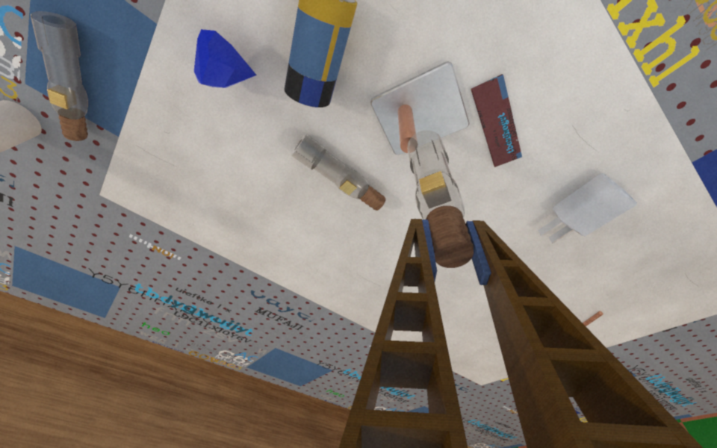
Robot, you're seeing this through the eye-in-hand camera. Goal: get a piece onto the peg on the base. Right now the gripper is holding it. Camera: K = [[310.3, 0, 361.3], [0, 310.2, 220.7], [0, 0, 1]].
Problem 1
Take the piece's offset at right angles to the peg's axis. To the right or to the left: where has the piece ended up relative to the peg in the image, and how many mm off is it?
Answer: To the right, 7.4 mm
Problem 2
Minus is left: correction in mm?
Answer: -7.4 mm
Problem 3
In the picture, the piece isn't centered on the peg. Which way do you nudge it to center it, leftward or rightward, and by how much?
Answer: Leftward, 7.4 mm
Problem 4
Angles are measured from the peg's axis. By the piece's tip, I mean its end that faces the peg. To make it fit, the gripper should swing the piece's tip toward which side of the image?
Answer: Right
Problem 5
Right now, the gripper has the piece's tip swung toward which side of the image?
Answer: Left
